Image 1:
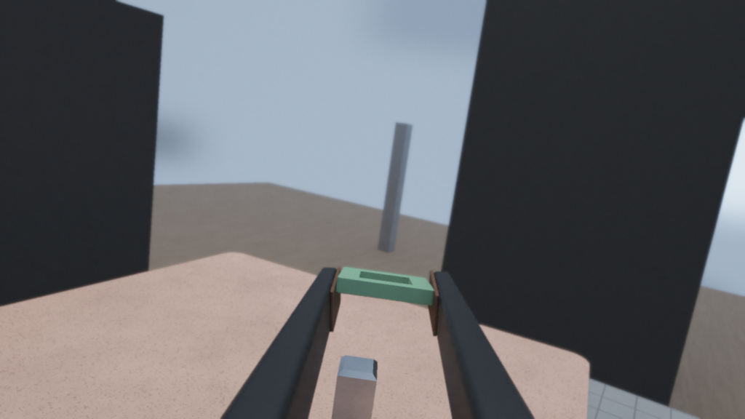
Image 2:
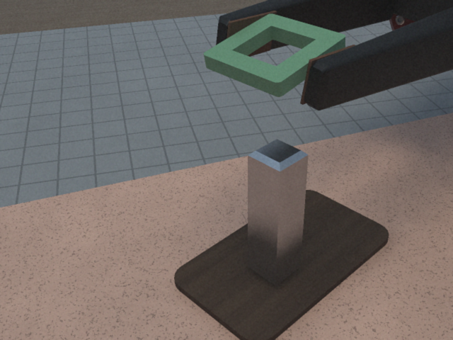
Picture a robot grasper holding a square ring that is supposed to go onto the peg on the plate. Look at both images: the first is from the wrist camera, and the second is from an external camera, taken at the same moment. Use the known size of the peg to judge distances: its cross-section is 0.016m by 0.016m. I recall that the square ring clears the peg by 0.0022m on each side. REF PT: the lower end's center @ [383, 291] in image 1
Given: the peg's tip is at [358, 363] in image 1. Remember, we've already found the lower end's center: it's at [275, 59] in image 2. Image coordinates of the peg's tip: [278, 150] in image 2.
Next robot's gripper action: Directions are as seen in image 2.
Tilt the square ring's tail end 6 deg right and 8 deg away from the camera, pivoting on its lower end. Move the square ring 2 mm right and 6 mm toward the camera. Then push it straight on.
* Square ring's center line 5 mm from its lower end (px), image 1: [385, 278]
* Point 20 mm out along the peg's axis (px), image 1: [365, 318]
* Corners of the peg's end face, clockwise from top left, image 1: [345, 355], [373, 359], [372, 373], [343, 369]
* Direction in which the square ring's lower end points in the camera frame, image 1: [-0.14, 0.99, -0.01]
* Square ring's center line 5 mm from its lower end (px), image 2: [273, 46]
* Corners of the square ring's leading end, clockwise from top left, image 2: [204, 67], [271, 26], [347, 49], [279, 98]
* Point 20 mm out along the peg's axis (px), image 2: [279, 101]
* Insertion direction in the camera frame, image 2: [0.02, 0.84, 0.55]
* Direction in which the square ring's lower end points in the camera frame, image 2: [0.14, 0.75, 0.64]
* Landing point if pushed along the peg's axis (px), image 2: [272, 142]
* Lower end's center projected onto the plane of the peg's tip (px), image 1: [371, 369]
